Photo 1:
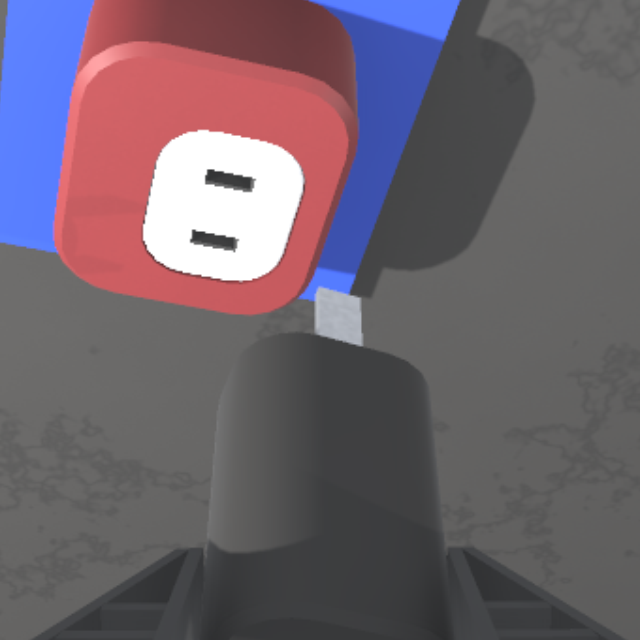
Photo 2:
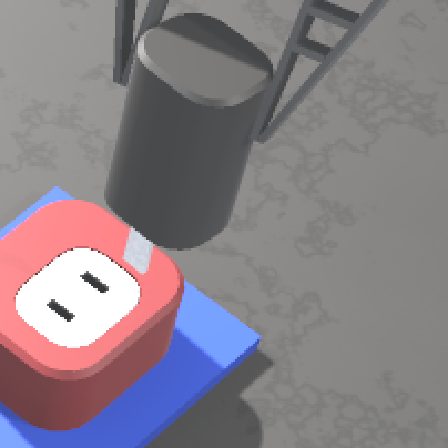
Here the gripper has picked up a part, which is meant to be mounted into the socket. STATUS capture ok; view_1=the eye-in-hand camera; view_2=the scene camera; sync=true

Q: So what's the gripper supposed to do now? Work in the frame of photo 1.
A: Swing the part's rear end 4° to the far side, pivoting on its leading end. Roll it 5° counterclockwise, as seen from its rear end. Shift the part 16.1 mm left and 0.8 mm to the far side. Then guide it straight in.

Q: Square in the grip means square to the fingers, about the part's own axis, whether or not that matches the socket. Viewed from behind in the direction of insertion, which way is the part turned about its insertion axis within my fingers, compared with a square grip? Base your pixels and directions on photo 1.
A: Clockwise

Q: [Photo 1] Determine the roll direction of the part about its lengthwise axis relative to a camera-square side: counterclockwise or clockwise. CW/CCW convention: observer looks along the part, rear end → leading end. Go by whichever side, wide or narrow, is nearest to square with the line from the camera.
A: clockwise
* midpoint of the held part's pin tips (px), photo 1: (323, 326)
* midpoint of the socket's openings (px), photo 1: (222, 211)
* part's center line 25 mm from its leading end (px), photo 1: (323, 447)
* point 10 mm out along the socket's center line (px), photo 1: (219, 252)
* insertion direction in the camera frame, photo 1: [0.00, -0.73, 0.68]
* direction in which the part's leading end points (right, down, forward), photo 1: [0.01, -0.68, 0.74]
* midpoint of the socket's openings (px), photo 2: (77, 296)
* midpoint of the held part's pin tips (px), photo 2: (153, 254)
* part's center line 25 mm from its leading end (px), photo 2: (173, 178)
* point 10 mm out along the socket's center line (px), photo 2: (83, 270)
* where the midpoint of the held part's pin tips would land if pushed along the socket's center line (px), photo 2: (136, 323)
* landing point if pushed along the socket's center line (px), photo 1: (321, 211)

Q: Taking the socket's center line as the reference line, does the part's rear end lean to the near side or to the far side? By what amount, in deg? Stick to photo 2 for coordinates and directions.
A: 4° to the far side
